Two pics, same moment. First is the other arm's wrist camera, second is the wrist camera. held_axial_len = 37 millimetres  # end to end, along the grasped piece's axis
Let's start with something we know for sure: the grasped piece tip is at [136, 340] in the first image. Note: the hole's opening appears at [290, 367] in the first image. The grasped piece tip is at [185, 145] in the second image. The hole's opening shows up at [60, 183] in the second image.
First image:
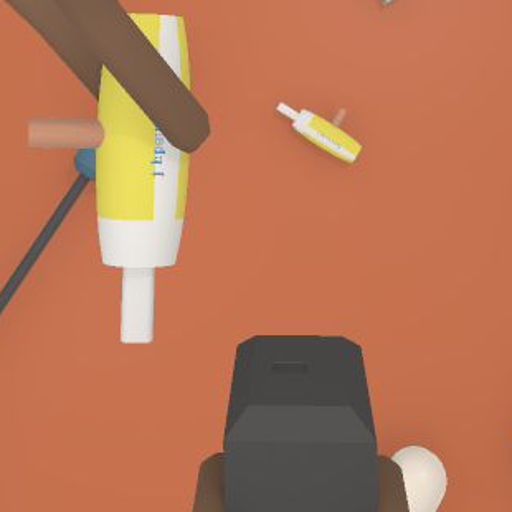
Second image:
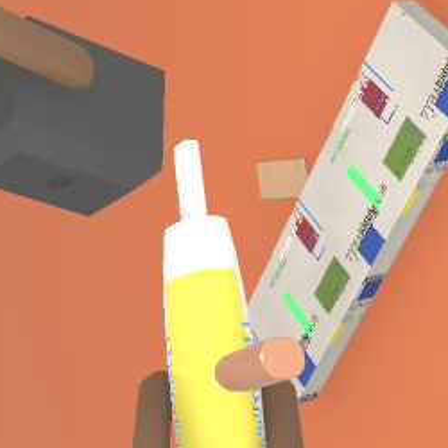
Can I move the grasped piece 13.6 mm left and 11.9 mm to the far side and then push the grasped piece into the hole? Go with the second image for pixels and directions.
No. Swing the grasped piece's rear end 7.7° left and 7.5° to the near side, pivoting on its tip. Turn it 10.9° clockwise, as seen from its rear end. Then make that move, and push it straight in.
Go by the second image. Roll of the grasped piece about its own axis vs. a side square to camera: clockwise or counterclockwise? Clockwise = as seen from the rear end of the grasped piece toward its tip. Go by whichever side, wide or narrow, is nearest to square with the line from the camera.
Clockwise
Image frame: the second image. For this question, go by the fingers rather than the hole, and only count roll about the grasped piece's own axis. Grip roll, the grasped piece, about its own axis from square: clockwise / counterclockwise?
Clockwise
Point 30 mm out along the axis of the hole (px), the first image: [286, 86]
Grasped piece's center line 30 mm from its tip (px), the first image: [145, 74]
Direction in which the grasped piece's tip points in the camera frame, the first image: [-0.03, 1.00, -0.05]
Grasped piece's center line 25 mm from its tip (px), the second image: [216, 403]
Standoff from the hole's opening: 0.4 mm
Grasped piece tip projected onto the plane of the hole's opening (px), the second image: [185, 142]
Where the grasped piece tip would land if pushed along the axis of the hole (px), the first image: [136, 344]
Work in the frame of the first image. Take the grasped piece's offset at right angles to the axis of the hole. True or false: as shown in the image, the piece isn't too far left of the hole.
False
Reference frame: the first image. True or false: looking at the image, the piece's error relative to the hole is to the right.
False
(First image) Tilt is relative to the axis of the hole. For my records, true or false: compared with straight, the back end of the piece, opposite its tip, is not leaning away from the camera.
False
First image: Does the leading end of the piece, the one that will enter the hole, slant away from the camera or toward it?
toward
